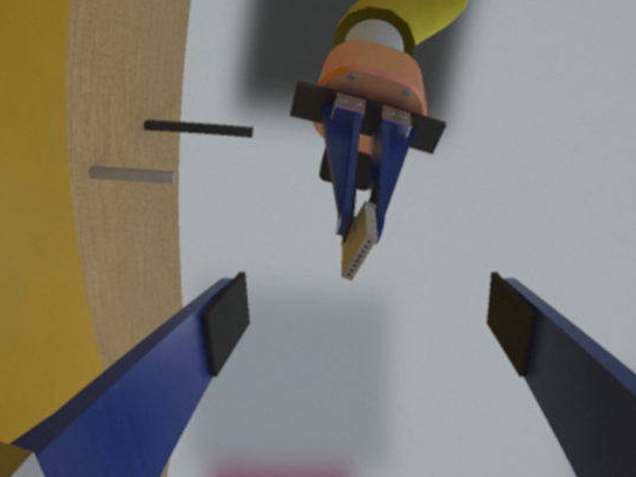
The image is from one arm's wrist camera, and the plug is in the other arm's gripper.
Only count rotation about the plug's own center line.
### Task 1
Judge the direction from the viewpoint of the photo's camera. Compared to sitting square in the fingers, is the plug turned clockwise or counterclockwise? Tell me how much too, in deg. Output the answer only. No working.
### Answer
Clockwise, 11 degrees

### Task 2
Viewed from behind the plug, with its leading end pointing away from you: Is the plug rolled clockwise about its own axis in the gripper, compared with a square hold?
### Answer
No

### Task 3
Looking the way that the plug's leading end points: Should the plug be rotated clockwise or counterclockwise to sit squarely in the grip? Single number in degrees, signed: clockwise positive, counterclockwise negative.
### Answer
11
